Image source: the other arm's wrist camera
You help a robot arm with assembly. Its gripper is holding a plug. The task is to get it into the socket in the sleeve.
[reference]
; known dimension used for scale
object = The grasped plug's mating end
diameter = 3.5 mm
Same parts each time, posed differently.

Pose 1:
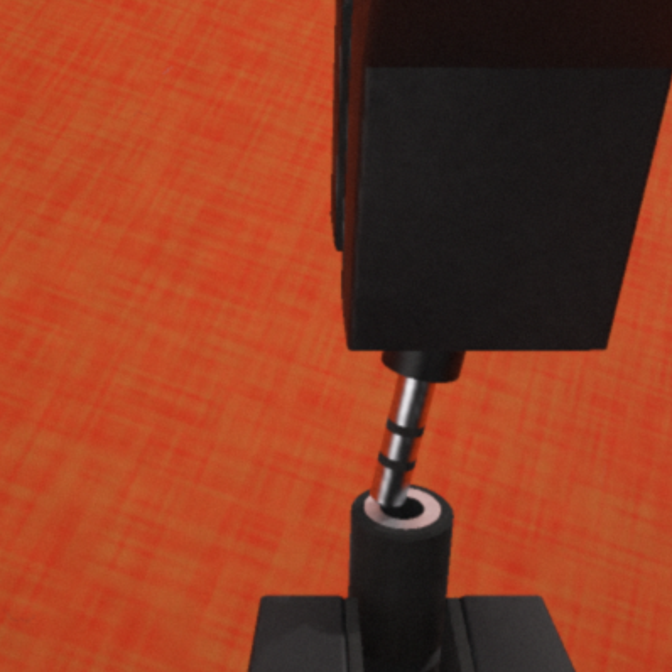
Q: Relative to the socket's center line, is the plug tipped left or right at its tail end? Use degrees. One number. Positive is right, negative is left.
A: +10

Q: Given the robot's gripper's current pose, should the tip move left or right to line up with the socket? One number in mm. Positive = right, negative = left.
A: +2

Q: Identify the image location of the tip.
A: [386, 501]

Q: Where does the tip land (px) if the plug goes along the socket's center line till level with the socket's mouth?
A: [386, 507]

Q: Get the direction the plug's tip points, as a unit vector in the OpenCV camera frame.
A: [-0.18, 0.89, 0.41]

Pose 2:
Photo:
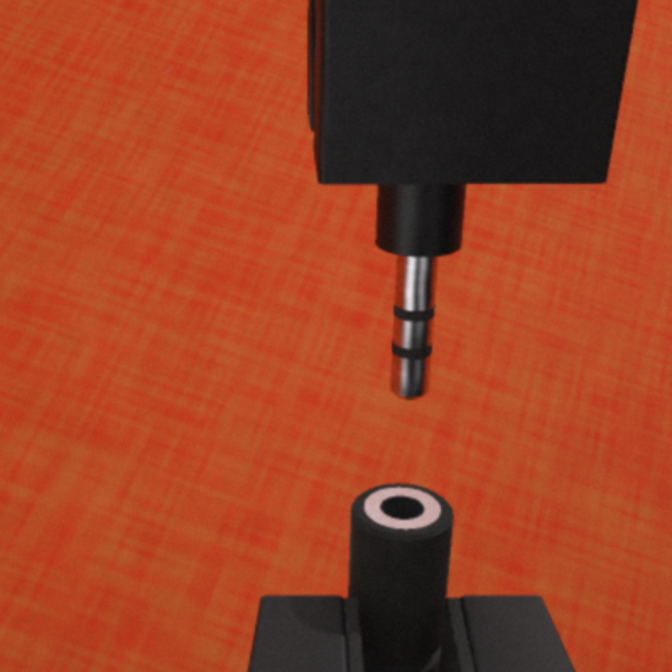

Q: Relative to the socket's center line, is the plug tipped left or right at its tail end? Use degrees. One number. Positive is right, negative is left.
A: 0

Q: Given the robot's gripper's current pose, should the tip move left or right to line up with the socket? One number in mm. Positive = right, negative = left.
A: 0

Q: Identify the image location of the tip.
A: [409, 394]

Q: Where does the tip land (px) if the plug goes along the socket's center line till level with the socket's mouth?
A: [402, 507]

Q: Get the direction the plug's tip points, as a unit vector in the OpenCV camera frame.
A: [0.00, 0.89, 0.46]

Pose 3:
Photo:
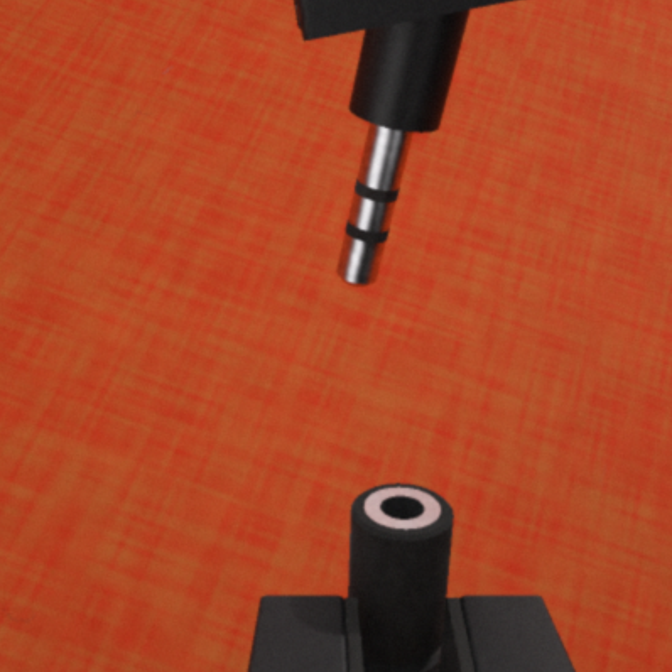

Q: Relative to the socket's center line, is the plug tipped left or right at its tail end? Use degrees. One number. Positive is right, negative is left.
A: +11

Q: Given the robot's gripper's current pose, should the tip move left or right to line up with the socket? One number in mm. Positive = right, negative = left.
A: +5

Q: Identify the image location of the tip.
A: [355, 280]

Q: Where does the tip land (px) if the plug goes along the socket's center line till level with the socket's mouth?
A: [348, 510]

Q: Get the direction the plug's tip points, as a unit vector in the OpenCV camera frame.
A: [-0.18, 0.83, 0.53]

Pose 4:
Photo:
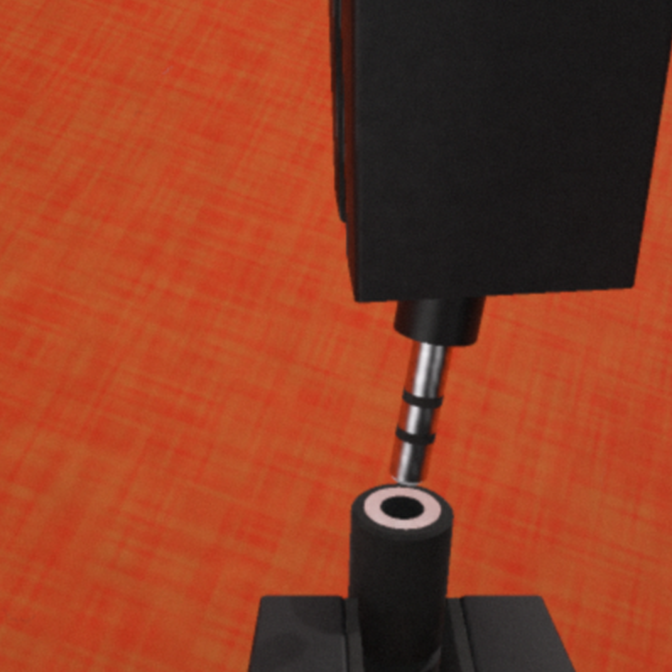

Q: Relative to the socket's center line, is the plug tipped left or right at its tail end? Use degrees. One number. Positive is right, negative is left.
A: +7

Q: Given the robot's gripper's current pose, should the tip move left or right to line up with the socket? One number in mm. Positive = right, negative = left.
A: 0

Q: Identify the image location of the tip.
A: [406, 479]

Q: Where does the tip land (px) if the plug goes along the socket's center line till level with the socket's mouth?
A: [403, 527]

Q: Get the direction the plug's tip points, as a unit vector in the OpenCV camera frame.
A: [-0.13, 0.91, 0.39]
